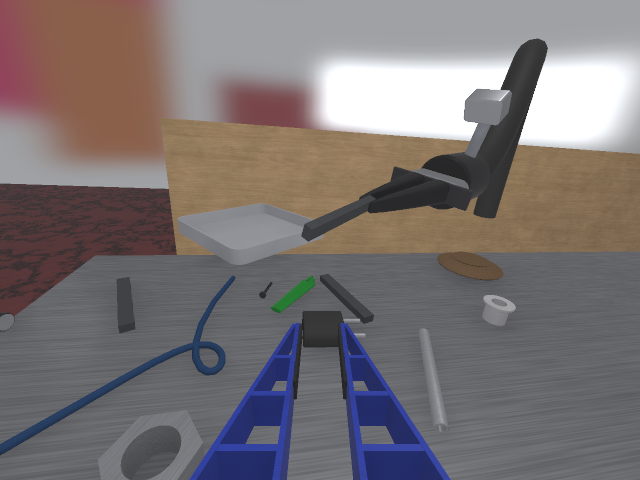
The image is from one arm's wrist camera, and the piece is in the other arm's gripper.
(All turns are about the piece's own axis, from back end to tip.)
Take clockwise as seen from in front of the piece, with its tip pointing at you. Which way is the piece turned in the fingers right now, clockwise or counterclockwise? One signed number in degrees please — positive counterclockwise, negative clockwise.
-13.2
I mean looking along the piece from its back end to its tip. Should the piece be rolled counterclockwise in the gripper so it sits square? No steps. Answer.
No
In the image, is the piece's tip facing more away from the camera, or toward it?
Toward
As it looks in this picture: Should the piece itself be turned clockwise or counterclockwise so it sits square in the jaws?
Counterclockwise
